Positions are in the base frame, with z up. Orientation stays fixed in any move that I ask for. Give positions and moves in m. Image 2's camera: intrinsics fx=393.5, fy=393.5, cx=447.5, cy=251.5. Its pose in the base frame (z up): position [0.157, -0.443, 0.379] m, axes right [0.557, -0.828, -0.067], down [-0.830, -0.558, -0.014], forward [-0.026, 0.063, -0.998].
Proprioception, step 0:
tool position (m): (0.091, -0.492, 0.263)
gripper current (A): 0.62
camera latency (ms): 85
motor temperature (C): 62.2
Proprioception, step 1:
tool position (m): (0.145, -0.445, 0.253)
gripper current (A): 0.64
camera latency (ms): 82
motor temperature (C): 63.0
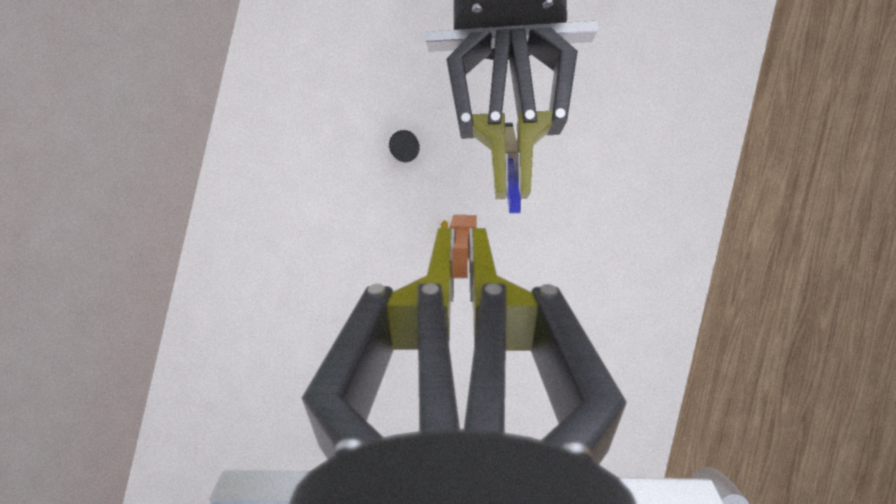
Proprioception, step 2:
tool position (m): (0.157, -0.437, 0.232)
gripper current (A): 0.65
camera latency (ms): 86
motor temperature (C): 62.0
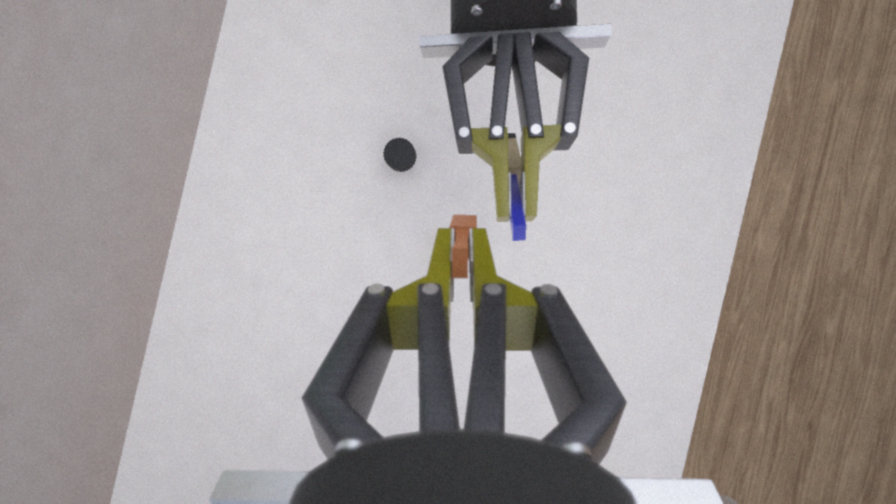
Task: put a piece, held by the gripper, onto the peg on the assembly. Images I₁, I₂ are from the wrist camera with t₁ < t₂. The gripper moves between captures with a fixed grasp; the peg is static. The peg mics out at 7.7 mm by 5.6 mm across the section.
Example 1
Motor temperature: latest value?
62.0 C
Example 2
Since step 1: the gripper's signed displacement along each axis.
(0.012, 0.008, -0.021)
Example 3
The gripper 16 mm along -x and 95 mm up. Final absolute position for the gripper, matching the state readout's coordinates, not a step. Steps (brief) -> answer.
Now at (0.157, -0.437, 0.232)
Move by (-0.016, 0.000, 0.095)
x: 0.157 - 0.016 = 0.141
y: -0.437 + 0.000 = -0.437
z: 0.232 + 0.095 = 0.327
Answer: (0.141, -0.437, 0.327)
